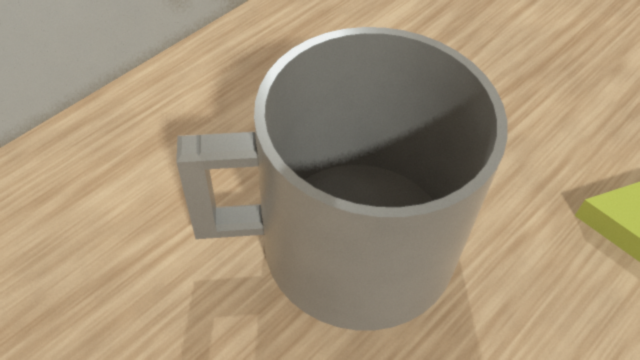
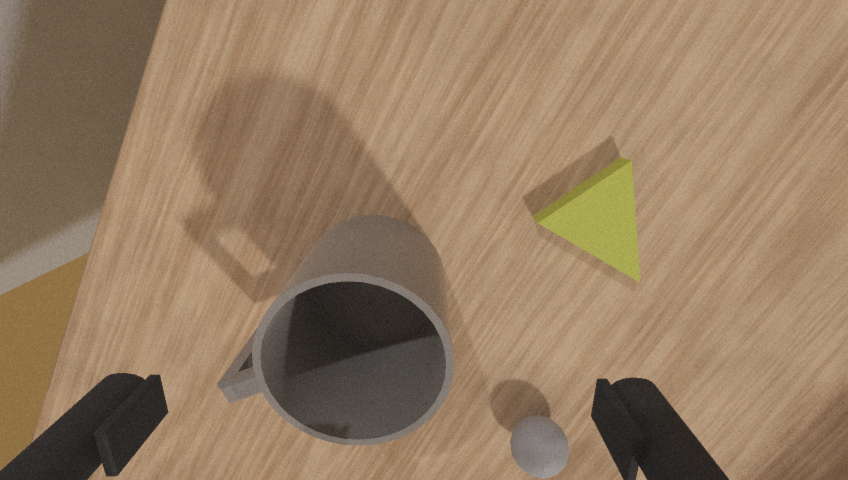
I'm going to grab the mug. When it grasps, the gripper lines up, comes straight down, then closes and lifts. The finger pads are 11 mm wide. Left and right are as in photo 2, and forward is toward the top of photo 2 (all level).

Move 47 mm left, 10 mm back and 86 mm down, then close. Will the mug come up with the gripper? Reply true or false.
false

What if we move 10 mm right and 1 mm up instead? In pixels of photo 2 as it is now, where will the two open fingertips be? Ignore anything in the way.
(203, 396) and (635, 399)

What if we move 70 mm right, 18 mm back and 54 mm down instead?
(449, 337) and (724, 340)

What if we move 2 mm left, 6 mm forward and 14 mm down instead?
(182, 337) and (567, 340)

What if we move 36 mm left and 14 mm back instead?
(28, 438) and (438, 442)

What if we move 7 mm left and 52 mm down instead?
(229, 295) and (518, 298)

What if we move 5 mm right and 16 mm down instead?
(216, 354) and (590, 358)

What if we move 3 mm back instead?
(168, 403) and (591, 407)
